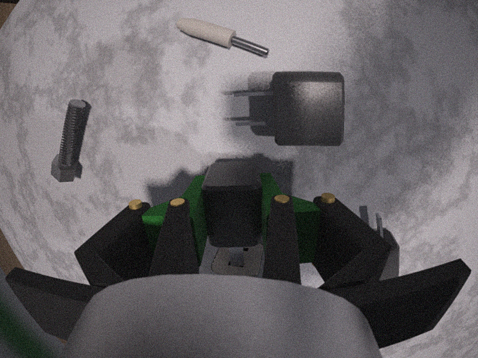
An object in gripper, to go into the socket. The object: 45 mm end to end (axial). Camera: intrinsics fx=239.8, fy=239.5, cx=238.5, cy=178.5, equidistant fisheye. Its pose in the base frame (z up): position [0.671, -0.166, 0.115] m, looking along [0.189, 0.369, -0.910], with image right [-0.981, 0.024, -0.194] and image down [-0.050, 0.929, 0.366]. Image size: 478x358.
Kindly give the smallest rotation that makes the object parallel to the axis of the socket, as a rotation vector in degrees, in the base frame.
[1, 0, -2]

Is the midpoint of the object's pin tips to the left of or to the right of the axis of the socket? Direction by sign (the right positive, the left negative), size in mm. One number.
-0.6

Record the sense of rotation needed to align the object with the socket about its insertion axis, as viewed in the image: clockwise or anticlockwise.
clockwise

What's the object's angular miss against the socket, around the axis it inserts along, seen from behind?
11 degrees counterclockwise

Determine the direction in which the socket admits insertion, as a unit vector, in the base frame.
[0.02, 1.00, 0.00]

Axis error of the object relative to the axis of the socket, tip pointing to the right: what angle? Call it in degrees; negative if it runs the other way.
2

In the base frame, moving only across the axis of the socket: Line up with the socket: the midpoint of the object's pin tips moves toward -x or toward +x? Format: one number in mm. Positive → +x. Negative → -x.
0.0

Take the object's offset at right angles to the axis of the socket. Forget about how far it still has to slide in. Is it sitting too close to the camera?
Yes

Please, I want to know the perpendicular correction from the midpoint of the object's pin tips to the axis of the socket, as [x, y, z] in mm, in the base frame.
[0.0, 0.0, -2.5]
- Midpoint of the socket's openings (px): (238, 256)
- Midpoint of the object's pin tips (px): (237, 257)
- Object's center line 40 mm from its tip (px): (232, 183)
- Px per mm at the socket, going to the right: 2.0
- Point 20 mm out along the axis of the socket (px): (238, 223)
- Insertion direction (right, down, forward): [0.00, 0.93, 0.37]
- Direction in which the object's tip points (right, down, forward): [0.05, 0.92, 0.38]
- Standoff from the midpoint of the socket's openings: 1.6 mm
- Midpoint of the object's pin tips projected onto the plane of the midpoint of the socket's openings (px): (237, 259)
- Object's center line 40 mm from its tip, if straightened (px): (236, 183)
